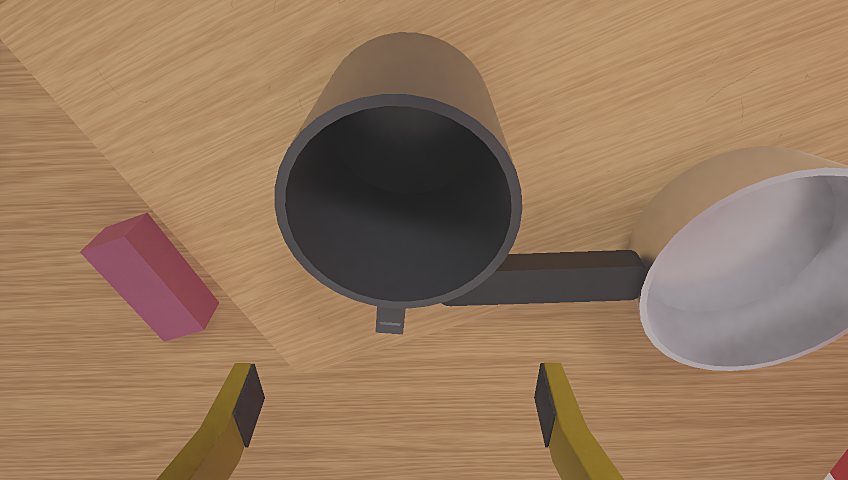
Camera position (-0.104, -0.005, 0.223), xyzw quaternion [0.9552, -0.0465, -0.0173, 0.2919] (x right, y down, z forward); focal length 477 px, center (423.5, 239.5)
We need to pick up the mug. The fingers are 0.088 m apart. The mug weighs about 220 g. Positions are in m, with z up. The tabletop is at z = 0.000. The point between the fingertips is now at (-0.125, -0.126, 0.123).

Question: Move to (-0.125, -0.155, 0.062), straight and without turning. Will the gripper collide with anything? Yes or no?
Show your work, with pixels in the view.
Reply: Path of the gripper's tip: (398, 380) to (412, 316)
Height above the table: 0.123 m to 0.062 m
Nothing is in the way.
Answer: No

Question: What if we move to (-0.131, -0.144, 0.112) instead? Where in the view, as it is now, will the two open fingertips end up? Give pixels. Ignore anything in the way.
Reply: (267, 392) and (512, 392)

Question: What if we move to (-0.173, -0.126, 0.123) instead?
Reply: (115, 389) and (385, 389)
